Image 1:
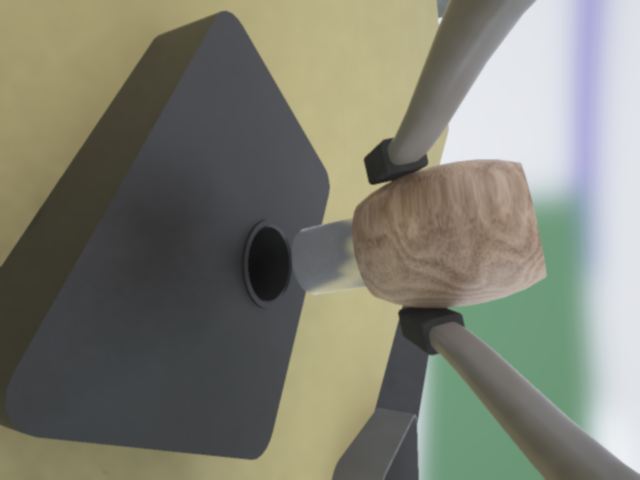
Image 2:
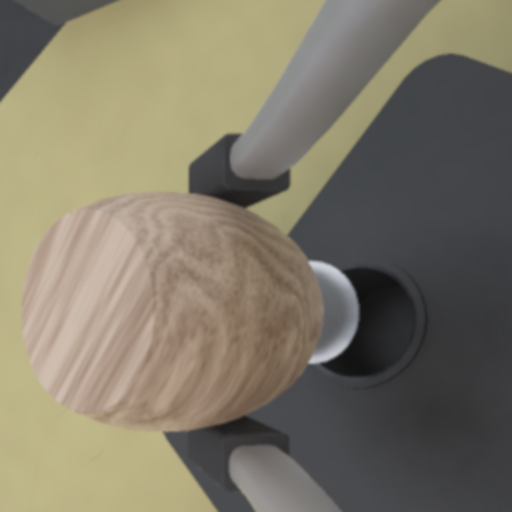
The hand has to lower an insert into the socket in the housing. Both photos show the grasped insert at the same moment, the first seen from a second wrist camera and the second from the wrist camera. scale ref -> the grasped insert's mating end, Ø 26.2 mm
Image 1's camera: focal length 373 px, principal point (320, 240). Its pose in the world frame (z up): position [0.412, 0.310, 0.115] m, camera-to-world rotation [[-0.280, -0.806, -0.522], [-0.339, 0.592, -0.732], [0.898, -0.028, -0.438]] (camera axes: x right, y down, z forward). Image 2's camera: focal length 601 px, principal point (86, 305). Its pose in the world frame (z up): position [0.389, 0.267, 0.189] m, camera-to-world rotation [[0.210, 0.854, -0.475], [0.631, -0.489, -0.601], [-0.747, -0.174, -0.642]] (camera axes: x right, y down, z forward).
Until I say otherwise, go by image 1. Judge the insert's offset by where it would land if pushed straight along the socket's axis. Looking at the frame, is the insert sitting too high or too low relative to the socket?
Too high
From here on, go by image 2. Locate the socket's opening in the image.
(353, 321)
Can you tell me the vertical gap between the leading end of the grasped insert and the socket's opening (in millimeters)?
14
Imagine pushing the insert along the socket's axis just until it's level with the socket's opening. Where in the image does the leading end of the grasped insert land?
(336, 320)
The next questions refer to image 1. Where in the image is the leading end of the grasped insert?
(308, 261)
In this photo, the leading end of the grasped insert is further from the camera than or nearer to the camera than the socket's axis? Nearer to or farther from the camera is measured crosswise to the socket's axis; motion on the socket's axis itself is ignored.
Further
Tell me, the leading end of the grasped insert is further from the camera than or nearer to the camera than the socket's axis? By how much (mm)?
4 mm further
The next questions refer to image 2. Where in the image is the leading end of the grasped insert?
(310, 312)
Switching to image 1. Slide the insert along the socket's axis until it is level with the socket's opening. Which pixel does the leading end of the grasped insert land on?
(278, 261)
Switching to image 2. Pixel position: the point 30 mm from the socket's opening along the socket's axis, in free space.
(294, 301)
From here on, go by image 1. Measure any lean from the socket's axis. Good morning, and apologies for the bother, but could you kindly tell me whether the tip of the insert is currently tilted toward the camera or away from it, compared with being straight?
Away
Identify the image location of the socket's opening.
(272, 263)
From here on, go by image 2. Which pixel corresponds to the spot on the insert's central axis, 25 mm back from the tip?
(255, 311)
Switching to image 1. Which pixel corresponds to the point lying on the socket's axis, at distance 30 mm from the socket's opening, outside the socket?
(341, 263)
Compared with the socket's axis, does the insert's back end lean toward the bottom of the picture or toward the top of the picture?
Up
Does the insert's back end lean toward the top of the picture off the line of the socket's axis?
Yes
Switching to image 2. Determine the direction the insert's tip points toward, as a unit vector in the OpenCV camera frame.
[0.75, 0.01, 0.66]
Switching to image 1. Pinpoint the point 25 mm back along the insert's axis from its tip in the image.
(367, 250)
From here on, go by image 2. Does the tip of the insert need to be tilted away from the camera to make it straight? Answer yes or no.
no
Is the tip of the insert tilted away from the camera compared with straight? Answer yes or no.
yes
